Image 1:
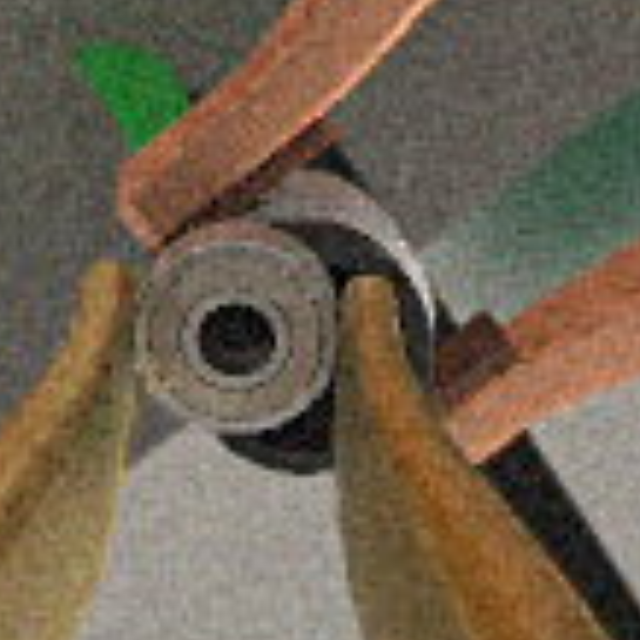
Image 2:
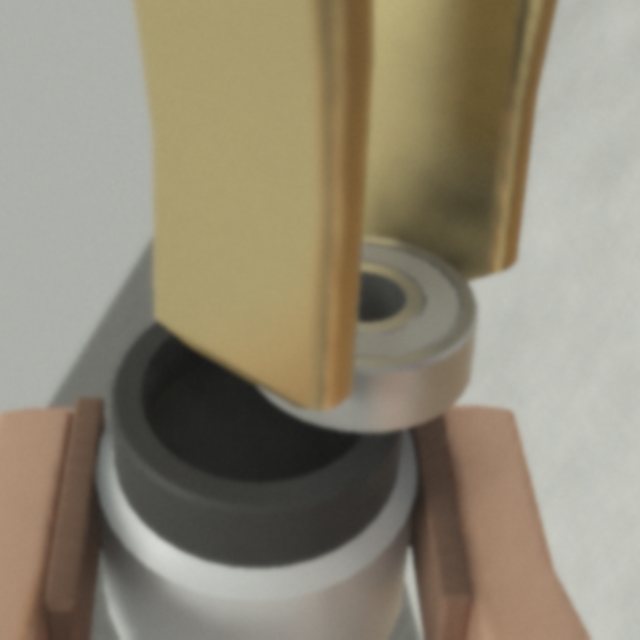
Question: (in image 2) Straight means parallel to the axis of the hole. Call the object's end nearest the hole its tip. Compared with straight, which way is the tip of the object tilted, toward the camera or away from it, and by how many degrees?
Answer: Toward the camera, 7°
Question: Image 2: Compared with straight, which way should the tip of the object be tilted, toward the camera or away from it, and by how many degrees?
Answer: Away from the camera, 7°
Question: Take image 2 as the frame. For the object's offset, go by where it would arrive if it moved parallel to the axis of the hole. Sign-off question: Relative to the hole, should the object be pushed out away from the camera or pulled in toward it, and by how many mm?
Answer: In toward the camera, 3 mm
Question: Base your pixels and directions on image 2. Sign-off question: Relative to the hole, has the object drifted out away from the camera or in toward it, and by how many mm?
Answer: Out away from the camera, 3 mm
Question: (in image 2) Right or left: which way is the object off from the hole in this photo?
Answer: It's off to the right.
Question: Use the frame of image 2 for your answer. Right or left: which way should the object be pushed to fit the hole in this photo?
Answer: It should be pushed to the left.
